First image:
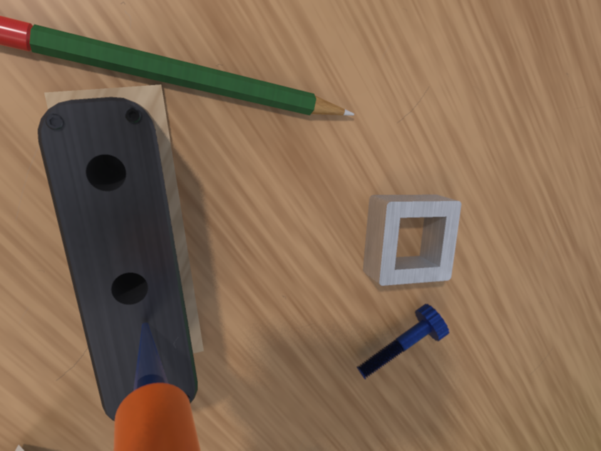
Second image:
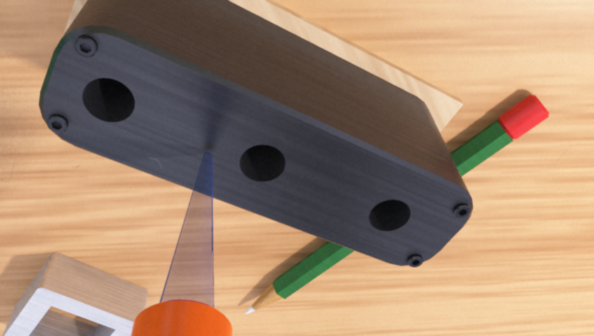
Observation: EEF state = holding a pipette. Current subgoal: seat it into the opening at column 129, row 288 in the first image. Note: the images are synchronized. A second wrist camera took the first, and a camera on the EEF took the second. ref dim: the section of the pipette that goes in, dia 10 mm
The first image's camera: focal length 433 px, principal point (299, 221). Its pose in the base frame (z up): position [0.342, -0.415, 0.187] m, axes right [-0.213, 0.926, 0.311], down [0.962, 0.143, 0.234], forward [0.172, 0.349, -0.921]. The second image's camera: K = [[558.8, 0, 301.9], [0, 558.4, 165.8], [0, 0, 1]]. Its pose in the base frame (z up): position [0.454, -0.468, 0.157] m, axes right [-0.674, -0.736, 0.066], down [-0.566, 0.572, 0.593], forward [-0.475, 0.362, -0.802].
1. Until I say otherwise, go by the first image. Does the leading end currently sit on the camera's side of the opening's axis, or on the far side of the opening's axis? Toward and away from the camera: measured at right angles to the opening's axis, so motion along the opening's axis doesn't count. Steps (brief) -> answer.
The first image: leading end at (145, 325), opening at (129, 288)
The second image: leading end at (207, 155), opening at (262, 163)
Let g be the gap along the axis, d the offset away from the first image's camera, and s the offset to the right in the first image
s ≈ 5.5 mm
In the first image it looks 11.3 mm out along the axis: 0.37 g + 0.93 d - 0.05 s = 11.3
In the second image it looks -2.1 mm out along the axis: 0.59 g - 0.54 d + 0.6 s = -2.1
Solving: g = 1.6 mm, d = 11.8 mm
Answer: Far side
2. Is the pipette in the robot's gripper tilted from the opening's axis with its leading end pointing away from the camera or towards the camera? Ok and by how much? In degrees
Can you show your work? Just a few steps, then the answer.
If it were straight, the pipette would be seen about 26° from end-on
It's seen about 25° from end-on
Its back end leans 26 - 25 = 1° towards the camera, so its leading end points away from the camera
Answer: Away, 1°
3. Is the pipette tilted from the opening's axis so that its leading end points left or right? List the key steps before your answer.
Leading end at (145, 325)
50 mm back along its center line: (154, 426)
If it were straight, that would be at (141, 431)
The difference has a component of 13.4 px right
At about 4.91 px/mm, that's 13.4 / 4.91 = 2.7 mm
Its back end leans asin(2.7 / 50) = 3° that way, so its leading end points left
Answer: Left
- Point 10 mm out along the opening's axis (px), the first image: (128, 301)
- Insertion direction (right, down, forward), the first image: [-0.31, -0.23, 0.92]
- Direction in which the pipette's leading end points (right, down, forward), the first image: [-0.36, -0.22, 0.91]
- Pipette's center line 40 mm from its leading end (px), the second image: (187, 298)
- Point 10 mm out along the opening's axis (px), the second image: (263, 190)
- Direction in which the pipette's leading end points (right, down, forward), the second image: [-0.04, -0.64, 0.77]
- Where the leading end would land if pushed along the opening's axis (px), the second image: (208, 151)
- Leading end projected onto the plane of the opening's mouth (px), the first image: (145, 323)
